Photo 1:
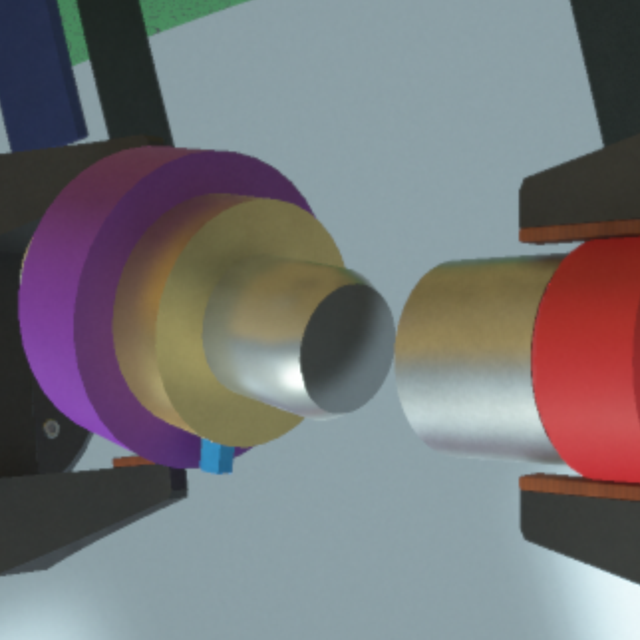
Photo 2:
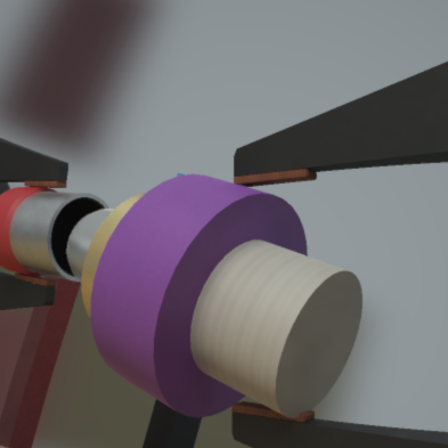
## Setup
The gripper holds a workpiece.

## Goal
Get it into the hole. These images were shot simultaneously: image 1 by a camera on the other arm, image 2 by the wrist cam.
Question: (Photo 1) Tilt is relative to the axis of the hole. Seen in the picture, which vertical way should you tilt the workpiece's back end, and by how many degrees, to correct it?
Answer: Down, 11°
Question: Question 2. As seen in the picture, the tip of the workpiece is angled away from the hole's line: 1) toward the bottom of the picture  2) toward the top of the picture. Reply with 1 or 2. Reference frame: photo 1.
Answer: 1
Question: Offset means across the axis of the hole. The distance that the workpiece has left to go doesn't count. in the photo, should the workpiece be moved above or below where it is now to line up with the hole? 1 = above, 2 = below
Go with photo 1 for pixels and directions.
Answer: 2
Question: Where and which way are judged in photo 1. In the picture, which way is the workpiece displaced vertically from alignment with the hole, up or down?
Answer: Up
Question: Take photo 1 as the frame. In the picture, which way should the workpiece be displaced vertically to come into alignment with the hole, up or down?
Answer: Down
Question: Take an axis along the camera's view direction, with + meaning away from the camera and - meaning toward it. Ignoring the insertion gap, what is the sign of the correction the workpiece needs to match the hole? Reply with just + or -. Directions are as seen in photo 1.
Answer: +
